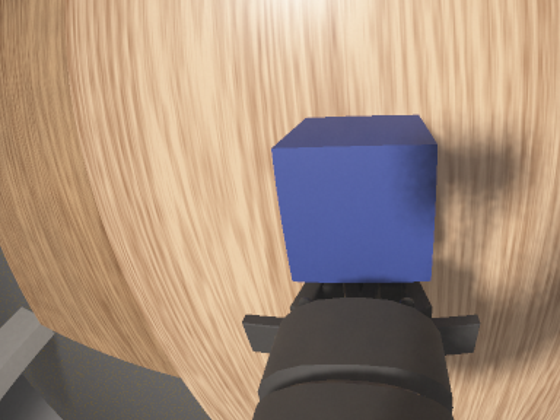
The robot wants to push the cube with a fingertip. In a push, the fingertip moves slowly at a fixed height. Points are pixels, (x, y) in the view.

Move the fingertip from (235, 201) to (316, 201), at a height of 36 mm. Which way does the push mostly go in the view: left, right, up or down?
right

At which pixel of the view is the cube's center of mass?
(360, 191)

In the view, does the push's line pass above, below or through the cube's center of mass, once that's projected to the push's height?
Through it

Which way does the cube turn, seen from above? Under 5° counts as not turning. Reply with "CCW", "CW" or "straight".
straight
